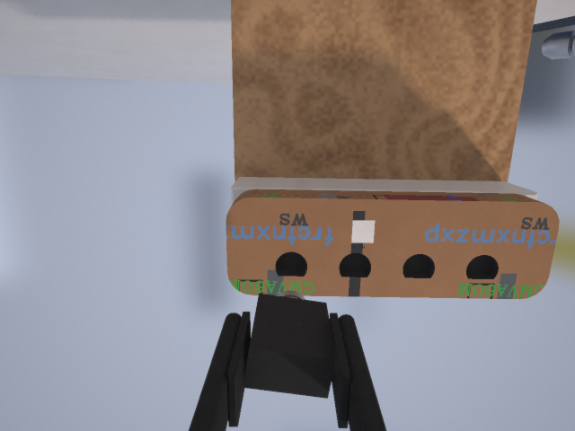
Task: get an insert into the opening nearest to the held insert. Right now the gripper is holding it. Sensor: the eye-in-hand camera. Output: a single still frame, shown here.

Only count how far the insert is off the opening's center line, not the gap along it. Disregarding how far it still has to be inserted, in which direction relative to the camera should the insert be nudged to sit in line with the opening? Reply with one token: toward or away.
toward
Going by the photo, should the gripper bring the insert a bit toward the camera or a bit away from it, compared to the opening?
A bit toward the camera, 6.3 mm.
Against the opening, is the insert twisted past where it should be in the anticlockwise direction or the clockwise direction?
clockwise
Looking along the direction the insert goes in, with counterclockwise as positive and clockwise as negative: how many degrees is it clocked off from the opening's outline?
-7.8°
